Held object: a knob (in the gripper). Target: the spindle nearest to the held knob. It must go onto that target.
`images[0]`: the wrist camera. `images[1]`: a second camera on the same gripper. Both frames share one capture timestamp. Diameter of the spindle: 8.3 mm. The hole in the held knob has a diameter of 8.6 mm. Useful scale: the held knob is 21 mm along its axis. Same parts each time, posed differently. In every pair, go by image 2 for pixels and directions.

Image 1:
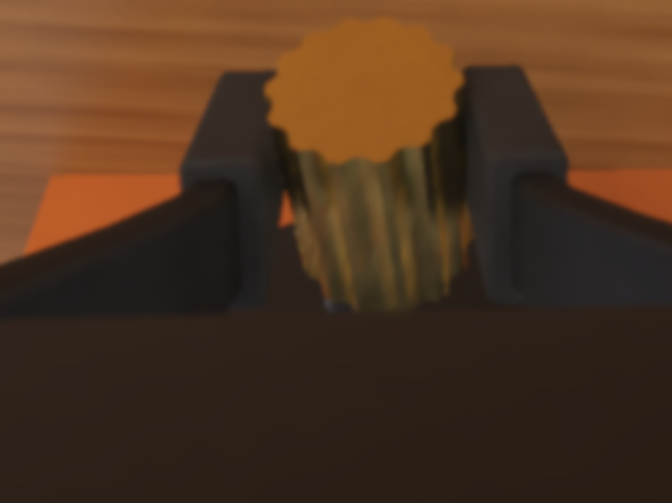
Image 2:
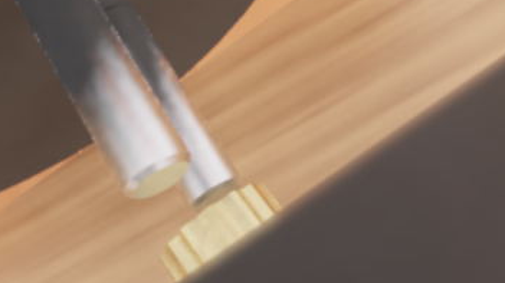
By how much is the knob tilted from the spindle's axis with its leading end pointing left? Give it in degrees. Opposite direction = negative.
5

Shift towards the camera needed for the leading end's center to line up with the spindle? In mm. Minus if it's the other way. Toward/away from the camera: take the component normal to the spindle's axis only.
1

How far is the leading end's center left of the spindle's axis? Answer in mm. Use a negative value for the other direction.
2
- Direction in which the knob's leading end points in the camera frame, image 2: [-0.60, -0.74, 0.31]
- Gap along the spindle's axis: 2 mm

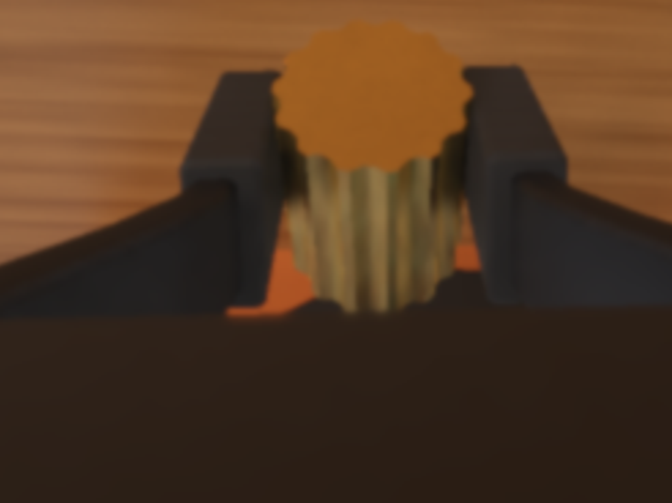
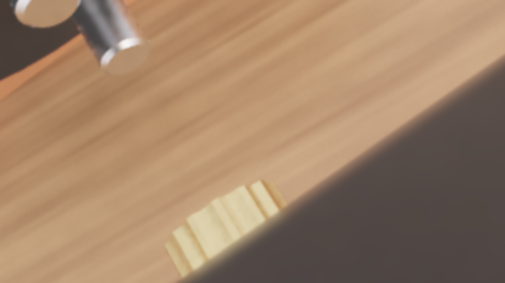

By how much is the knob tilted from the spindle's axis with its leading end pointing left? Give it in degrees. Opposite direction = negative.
0

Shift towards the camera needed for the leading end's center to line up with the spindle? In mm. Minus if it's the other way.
0

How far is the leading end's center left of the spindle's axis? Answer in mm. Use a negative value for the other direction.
0
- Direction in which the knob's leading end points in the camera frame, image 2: [-0.52, -0.78, 0.35]
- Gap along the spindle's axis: 28 mm

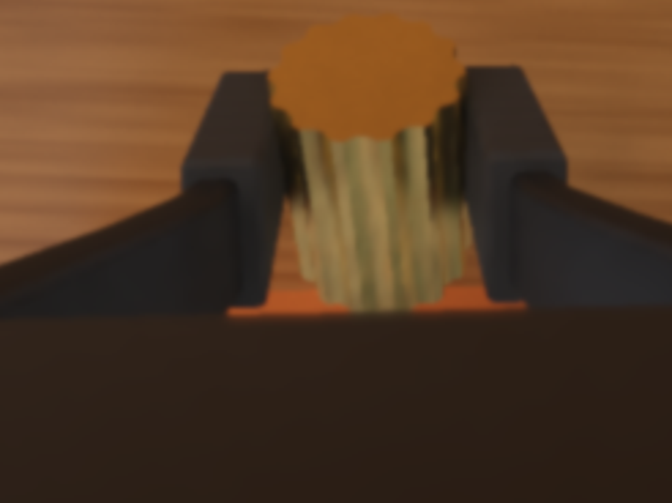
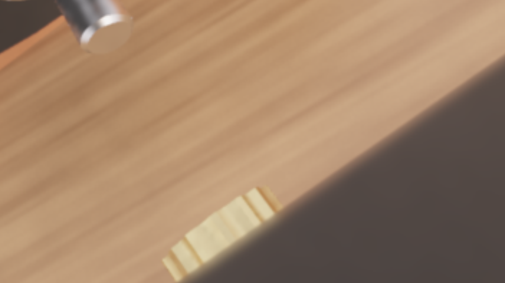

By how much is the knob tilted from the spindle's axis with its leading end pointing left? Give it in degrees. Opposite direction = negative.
5

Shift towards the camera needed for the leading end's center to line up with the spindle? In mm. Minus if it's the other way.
4
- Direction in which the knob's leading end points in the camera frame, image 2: [-0.60, -0.77, 0.22]
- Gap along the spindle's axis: 30 mm
